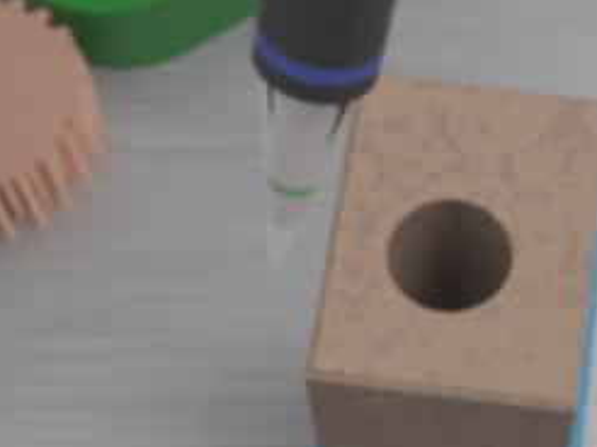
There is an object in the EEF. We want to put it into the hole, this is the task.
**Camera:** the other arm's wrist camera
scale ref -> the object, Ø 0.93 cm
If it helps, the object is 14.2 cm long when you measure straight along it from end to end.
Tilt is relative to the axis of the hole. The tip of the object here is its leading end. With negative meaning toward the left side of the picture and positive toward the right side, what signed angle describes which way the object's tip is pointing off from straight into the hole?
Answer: -14°

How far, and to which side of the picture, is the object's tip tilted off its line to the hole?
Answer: 14° to the left

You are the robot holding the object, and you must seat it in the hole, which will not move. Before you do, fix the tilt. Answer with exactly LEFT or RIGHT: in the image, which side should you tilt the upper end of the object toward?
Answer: LEFT

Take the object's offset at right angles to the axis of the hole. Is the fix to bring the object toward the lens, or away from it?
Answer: Away from the lens, 2.6 mm.

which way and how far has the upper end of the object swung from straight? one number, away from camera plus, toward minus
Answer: +16°

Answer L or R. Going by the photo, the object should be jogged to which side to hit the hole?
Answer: R
